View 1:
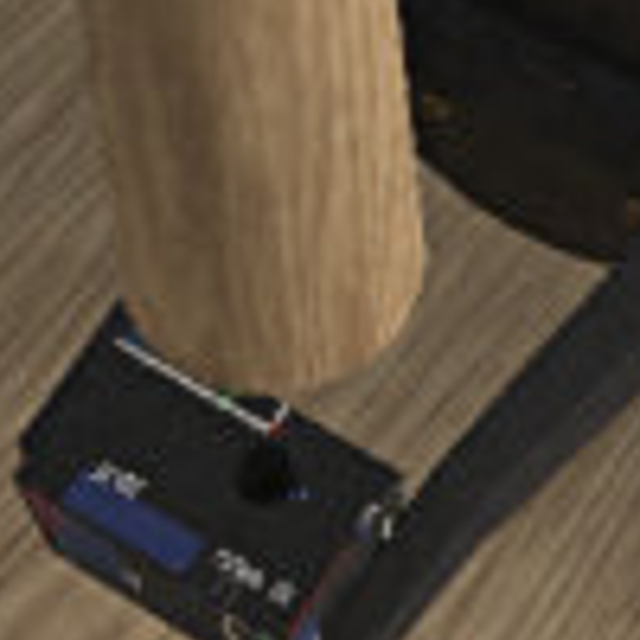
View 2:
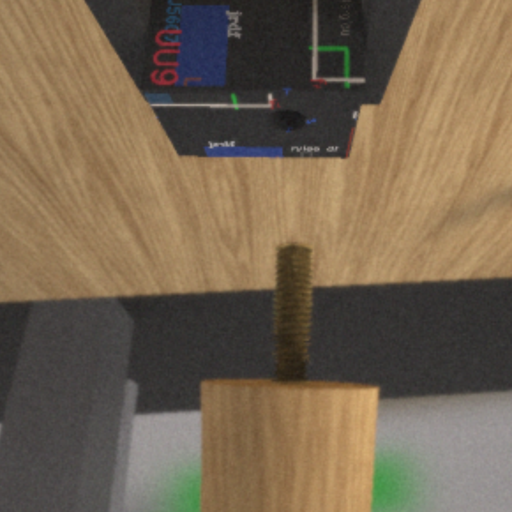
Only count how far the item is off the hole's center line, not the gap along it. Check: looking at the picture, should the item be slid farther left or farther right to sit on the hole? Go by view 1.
Farther left

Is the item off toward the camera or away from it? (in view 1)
away

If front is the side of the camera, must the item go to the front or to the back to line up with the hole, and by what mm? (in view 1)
To the front, 1.1 mm.
